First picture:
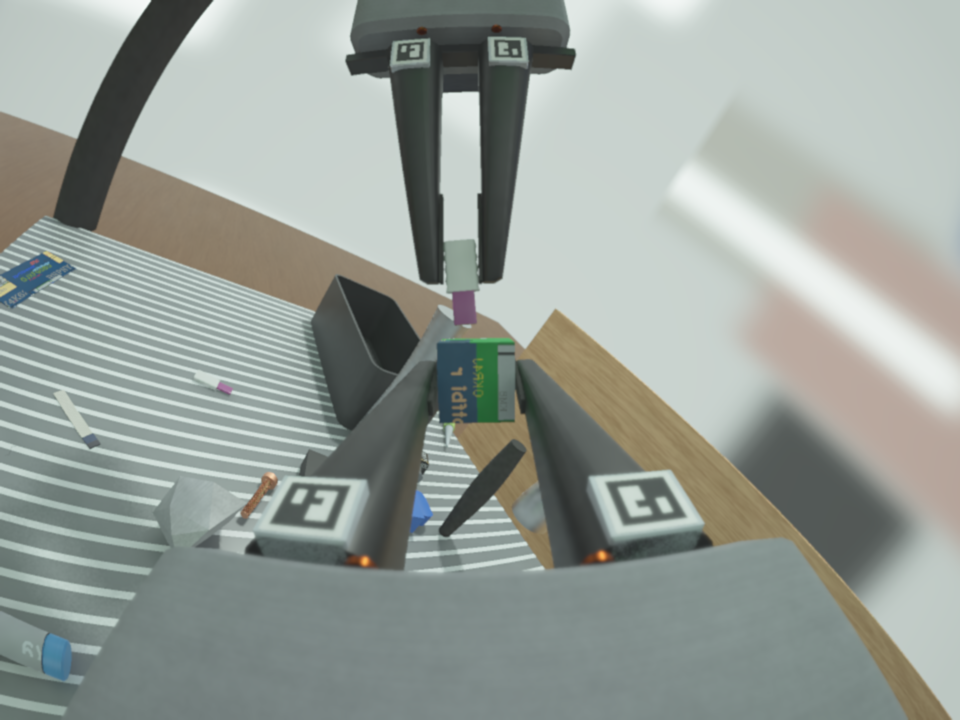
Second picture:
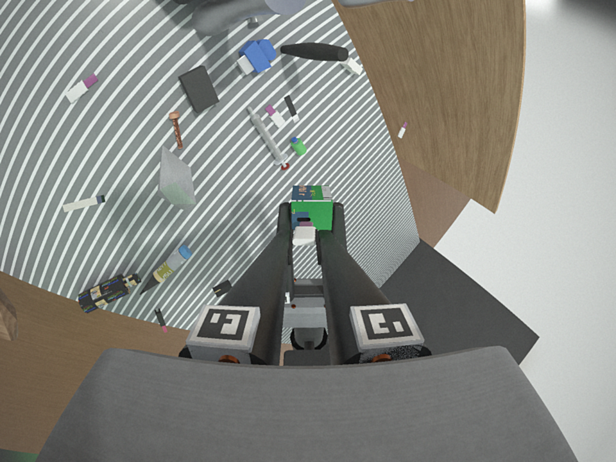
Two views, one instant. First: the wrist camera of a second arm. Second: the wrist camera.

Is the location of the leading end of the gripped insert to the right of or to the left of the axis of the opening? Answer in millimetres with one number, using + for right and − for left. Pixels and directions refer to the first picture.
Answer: +2
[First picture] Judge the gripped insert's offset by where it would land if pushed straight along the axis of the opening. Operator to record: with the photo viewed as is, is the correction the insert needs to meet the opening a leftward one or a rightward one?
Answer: Leftward
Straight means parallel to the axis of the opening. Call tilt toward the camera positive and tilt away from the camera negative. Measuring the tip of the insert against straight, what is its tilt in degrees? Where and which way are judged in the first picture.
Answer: +9°
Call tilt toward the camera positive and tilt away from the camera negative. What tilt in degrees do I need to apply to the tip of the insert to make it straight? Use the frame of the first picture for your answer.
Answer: -9°
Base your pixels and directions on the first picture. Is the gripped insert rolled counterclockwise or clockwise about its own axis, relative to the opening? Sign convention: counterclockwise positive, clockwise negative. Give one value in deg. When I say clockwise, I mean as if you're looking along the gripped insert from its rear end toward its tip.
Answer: 0
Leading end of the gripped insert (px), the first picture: (465, 324)
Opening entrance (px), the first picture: (460, 340)
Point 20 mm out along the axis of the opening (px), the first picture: (459, 289)
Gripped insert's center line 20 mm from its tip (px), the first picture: (461, 275)
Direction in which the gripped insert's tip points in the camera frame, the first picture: [0.08, 1.00, -0.04]
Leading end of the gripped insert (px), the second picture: (306, 223)
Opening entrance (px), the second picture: (303, 219)
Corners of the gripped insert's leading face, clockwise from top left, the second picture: (300, 221), (312, 221), (312, 224), (300, 224)
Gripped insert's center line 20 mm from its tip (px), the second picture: (304, 233)
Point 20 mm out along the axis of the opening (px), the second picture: (303, 233)
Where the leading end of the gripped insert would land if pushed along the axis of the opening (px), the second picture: (306, 219)
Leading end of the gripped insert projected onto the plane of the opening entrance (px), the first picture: (465, 340)
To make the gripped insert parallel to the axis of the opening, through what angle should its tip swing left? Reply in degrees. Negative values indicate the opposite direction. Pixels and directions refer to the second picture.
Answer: +3
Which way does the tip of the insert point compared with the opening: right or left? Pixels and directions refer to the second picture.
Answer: Right
